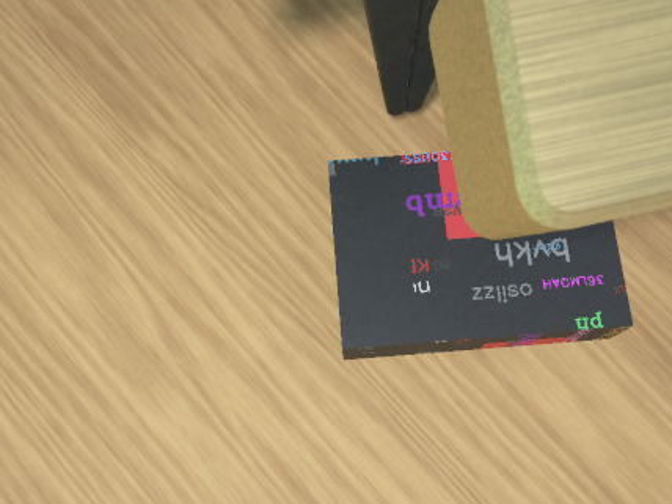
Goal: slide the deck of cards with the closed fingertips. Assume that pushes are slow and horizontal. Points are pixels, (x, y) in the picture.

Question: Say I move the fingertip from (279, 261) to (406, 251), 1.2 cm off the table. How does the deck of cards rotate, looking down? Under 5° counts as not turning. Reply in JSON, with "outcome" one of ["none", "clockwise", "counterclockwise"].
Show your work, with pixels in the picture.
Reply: In the picture, it goes mostly right.
The center of mass is at (469, 250). Projected to the push's height, it's at (471, 246).
The push's line passes through the center of mass.
Pushing right, through the center of mass, slides it with almost no turn.
Answer: {"outcome": "none"}
